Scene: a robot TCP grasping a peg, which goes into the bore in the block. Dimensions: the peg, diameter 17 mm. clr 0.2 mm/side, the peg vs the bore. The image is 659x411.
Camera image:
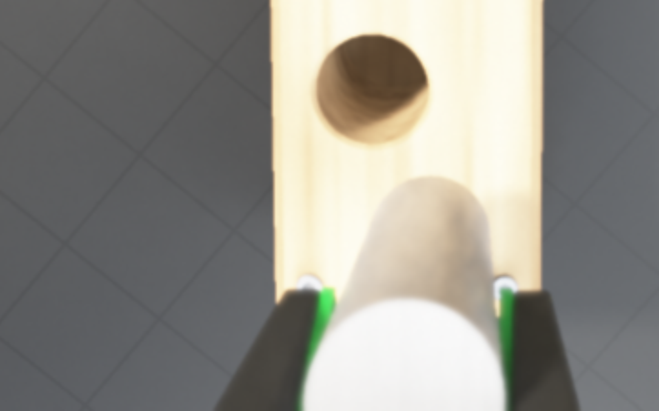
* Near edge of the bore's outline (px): (387, 36)
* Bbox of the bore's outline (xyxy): [315, 34, 428, 145]
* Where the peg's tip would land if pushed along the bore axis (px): (438, 192)
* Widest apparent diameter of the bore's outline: 114 px
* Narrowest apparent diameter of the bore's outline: 110 px
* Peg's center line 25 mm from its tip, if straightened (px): (414, 320)

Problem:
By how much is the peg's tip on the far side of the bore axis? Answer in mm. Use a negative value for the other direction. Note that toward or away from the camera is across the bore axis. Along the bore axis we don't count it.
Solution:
+12.6

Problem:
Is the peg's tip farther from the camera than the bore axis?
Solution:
Yes
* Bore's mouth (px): (371, 90)
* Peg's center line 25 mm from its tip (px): (423, 280)

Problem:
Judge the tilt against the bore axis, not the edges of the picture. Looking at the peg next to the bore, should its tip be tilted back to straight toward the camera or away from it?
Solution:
Its tip should be tilted back toward the camera.

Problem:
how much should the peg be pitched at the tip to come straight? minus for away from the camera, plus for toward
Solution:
+11°
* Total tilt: 11°
